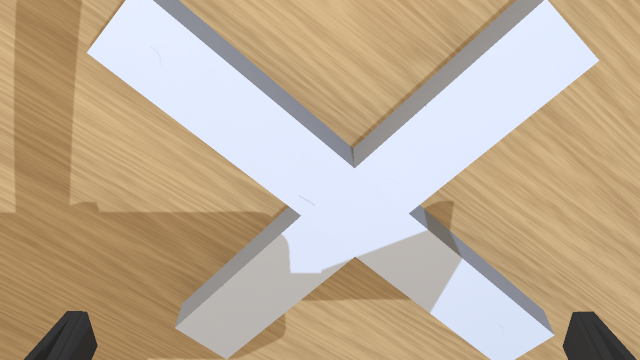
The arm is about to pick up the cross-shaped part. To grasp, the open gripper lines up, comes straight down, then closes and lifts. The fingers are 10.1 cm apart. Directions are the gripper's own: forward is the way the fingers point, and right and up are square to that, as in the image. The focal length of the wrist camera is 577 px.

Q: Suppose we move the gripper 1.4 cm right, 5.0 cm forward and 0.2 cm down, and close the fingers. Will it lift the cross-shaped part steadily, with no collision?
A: Yes.
